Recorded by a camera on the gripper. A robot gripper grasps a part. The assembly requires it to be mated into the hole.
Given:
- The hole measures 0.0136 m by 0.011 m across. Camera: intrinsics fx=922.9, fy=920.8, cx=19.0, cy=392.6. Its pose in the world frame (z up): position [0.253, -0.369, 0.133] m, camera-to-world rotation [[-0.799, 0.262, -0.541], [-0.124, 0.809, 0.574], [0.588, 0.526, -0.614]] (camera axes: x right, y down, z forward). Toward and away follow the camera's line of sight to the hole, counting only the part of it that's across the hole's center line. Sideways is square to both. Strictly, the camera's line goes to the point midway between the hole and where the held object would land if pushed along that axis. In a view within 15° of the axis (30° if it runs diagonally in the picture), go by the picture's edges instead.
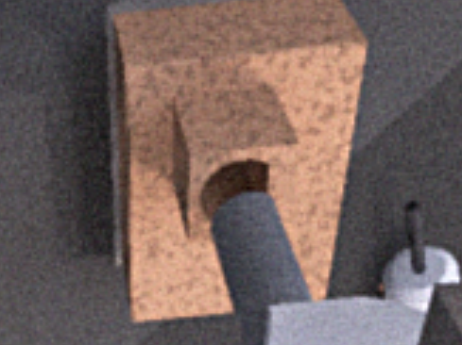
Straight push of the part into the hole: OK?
Yes. It's lined up and straight, so guide it straight in.
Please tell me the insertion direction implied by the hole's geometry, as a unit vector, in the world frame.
[-0.55, -0.16, -0.82]
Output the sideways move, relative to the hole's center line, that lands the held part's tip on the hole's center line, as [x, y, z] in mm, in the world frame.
[-0.1, -0.5, 0.2]
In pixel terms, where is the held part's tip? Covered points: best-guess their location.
(247, 222)
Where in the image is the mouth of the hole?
(241, 195)
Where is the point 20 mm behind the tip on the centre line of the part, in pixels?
(274, 301)
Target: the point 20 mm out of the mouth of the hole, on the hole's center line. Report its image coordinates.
(266, 270)
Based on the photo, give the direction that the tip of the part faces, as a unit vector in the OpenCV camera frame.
[-0.02, -0.70, 0.71]
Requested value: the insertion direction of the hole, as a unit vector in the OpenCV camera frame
[-0.02, -0.71, 0.71]
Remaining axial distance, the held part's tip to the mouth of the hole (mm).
7 mm
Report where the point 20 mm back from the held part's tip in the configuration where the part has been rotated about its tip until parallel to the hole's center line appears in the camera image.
(273, 302)
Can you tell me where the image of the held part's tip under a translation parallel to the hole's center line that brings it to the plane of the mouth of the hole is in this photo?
(239, 198)
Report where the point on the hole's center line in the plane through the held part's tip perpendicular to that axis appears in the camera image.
(249, 219)
